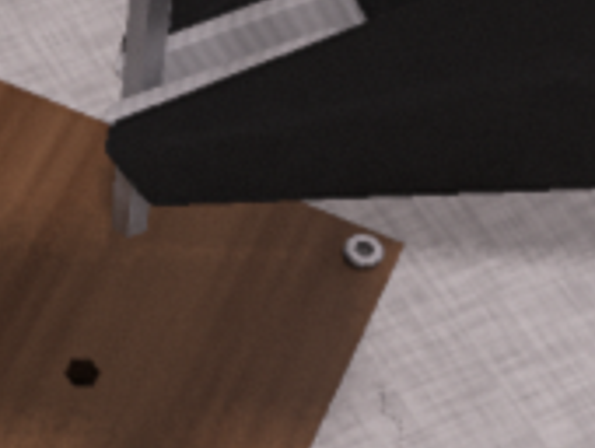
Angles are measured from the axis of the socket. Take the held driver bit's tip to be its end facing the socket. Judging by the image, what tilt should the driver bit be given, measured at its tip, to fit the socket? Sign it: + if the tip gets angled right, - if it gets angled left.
-6.8°
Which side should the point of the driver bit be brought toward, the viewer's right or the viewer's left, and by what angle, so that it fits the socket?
The viewer's left, 6.8°
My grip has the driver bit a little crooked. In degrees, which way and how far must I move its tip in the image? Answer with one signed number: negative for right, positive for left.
6.8°
